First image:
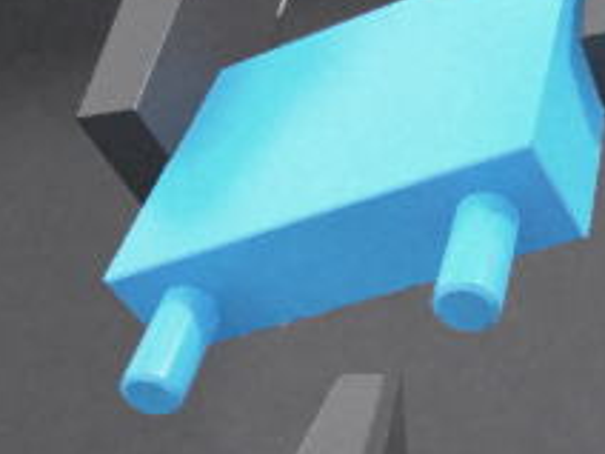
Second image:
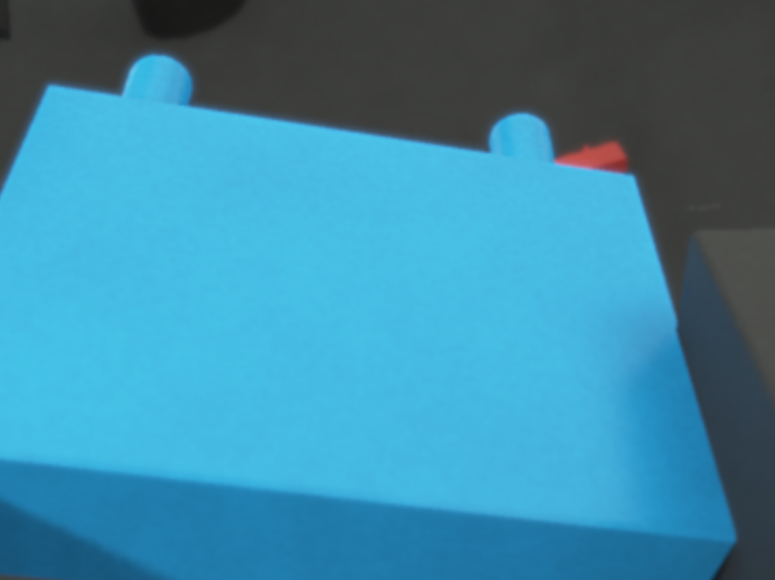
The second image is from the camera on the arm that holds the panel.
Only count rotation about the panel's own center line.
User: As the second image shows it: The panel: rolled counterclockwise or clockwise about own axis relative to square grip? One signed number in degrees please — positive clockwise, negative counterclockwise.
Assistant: 11.2
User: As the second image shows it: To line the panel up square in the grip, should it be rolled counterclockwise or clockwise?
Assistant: counterclockwise
